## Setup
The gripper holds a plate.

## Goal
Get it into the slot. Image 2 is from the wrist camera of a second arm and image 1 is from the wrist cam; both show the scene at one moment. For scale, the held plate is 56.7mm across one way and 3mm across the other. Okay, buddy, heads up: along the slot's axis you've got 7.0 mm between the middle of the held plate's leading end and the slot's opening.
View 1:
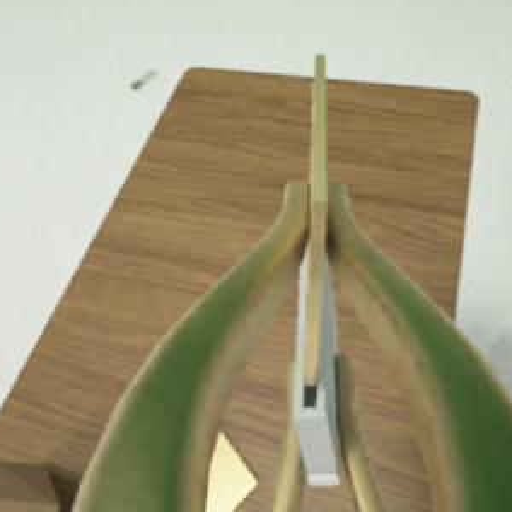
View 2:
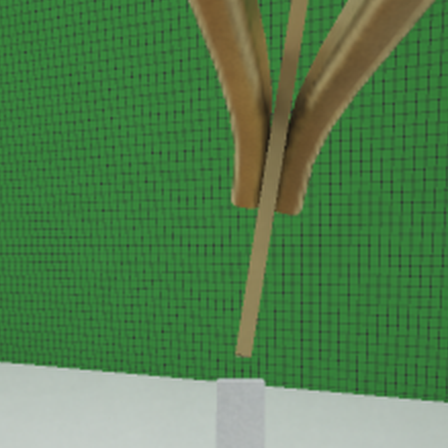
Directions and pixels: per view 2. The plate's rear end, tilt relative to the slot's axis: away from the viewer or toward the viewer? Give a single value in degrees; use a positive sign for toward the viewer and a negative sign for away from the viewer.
5
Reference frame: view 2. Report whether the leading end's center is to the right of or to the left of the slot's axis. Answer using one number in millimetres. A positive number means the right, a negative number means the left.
0.7
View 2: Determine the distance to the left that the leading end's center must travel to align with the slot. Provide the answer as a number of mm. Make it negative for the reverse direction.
0.7
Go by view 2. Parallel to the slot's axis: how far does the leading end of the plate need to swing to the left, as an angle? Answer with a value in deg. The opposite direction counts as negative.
-9
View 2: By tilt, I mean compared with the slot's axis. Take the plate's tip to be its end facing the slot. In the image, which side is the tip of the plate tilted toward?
Left
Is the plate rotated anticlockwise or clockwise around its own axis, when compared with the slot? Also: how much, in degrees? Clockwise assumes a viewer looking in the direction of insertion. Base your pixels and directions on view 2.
0 degrees
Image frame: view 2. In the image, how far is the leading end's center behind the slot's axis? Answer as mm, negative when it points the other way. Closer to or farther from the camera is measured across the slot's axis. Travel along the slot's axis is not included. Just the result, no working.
2.4
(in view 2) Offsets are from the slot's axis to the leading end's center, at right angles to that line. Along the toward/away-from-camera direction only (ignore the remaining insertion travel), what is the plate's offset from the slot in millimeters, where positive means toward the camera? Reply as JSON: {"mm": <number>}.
{"mm": -2.4}
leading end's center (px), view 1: x=311, y=293
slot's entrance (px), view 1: x=311, y=316
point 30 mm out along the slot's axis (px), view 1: x=298, y=243
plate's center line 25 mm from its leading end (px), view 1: x=314, y=237
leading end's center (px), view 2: x=242, y=356
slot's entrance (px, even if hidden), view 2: x=238, y=387
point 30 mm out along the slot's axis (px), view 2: x=238, y=253
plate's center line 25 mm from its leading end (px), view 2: x=259, y=246
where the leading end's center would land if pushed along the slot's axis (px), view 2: x=242, y=387
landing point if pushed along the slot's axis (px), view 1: x=314, y=309
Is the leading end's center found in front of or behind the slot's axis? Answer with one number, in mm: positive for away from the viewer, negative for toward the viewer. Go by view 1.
2.3
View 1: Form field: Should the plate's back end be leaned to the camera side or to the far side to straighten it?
The back end should be leaned 7° to the far side.
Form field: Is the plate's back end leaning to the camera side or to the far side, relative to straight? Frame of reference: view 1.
The back end leans 7° to the camera side.
